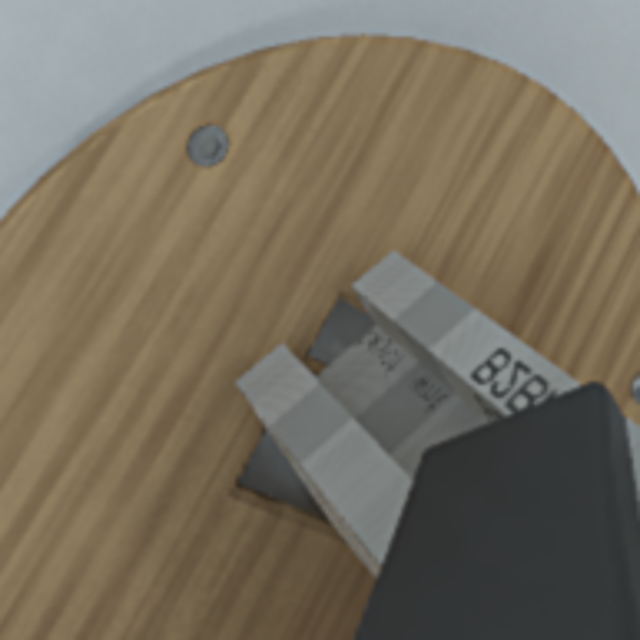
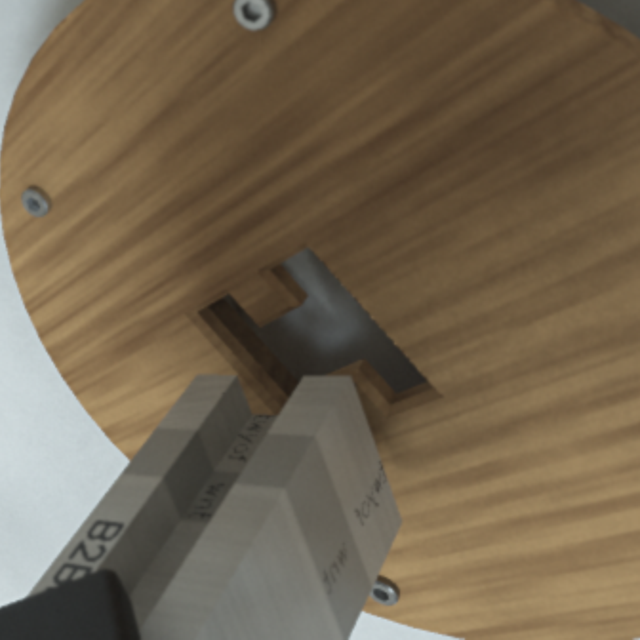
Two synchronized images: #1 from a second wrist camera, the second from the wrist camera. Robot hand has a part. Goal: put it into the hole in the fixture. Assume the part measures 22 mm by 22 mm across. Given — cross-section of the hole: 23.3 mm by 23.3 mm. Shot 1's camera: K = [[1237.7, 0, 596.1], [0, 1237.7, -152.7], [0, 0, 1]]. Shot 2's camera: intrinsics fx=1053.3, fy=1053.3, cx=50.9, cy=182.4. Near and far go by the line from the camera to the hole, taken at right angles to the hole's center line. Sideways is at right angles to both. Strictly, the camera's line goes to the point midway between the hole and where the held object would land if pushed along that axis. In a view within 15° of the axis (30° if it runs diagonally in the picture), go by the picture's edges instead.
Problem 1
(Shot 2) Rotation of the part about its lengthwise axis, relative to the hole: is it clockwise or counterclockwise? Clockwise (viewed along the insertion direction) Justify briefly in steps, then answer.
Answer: Across its leading end, its midline runs from x=234, y=436 to x=371, y=444
Matched to the hole, that would run from x=250, y=461 to x=355, y=417
So it's rolled about 25° clockwise
Final answer: clockwise
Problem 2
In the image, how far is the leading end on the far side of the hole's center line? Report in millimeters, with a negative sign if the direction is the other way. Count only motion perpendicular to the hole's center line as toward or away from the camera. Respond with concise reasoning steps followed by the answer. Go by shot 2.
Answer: Shot 2: leading end at x=300, y=440, hole at x=304, y=352
Shot 1: leading end at x=358, y=380, hole at x=366, y=427
Let g be the gap along the axis, d the offset away from shot 2's camera, and s the offset to the right in shot 2
s ≈ 5.4 mm
In shot 2 it looks 9.9 mm out along the axis: 0.73 g + 0.68 d - 0.02 s = 9.9
In shot 1 it looks -4.0 mm out along the axis: 0.54 g - 0.48 d - 0.69 s = -4.0
Solving: g = 6.4 mm, d = 7.8 mm
Final answer: 7.8
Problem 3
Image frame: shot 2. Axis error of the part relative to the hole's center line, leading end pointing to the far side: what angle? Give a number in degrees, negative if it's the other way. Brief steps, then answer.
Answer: Leading end at x=300, y=440
30 mm back along its center line: x=196, y=611
If it were straight, that would be at x=190, y=618
The difference has a component of 8.9 px to the near side
At about 4.49 px/mm, that's 8.9 / 4.49 = 2.0 mm
Its rear end leans asin(2.0 / 30) = 4° that way, so its leading end points to the far side
Final answer: 4
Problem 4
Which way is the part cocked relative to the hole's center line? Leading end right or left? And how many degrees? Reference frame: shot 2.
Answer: 0 degrees
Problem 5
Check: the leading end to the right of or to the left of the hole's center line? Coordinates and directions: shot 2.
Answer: right
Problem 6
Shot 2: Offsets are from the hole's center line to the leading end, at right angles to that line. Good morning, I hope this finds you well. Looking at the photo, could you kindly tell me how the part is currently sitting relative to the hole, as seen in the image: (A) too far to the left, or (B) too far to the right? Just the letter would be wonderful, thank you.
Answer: B
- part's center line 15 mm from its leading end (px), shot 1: x=413, y=433
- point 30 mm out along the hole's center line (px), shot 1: x=486, y=528
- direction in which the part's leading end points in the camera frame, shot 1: [-0.55, -0.03, 0.83]
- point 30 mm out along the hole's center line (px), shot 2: x=196, y=515
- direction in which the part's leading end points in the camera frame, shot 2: [0.55, -0.46, 0.70]
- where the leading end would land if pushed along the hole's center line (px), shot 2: x=319, y=408
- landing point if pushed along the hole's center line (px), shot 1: x=337, y=363
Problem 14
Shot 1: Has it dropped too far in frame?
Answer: No
